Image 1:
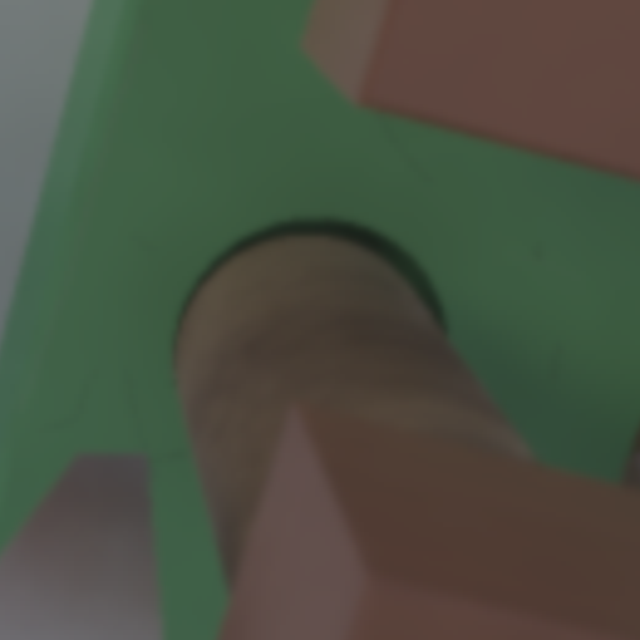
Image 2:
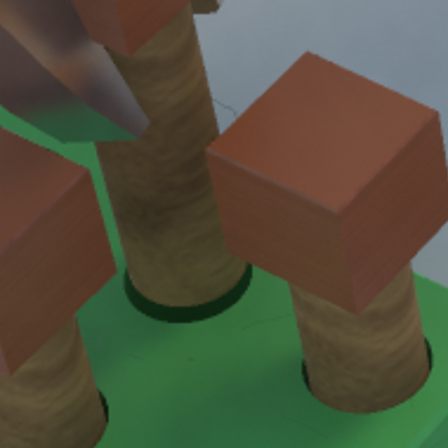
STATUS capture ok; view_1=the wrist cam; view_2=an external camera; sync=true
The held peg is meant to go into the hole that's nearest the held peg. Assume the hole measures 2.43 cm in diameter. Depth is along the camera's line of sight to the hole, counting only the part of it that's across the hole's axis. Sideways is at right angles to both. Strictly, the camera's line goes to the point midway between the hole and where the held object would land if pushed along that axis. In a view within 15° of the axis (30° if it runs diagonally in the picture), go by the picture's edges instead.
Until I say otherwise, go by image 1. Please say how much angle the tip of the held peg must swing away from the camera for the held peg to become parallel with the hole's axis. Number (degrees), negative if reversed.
0
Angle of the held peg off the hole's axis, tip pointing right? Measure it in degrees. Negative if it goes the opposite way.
0
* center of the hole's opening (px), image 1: [310, 354]
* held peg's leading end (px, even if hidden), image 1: [299, 355]
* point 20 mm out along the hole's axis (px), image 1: [342, 419]
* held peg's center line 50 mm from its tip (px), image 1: [391, 552]
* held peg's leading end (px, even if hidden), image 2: [189, 270]
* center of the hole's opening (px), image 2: [188, 275]
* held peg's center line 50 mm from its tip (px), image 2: [143, 80]
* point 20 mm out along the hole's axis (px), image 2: [170, 202]
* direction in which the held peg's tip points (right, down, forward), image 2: [-0.01, 0.61, 0.79]
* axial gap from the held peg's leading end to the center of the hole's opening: 0 mm
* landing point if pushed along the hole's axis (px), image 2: [190, 271]
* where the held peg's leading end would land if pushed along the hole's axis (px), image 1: [299, 354]
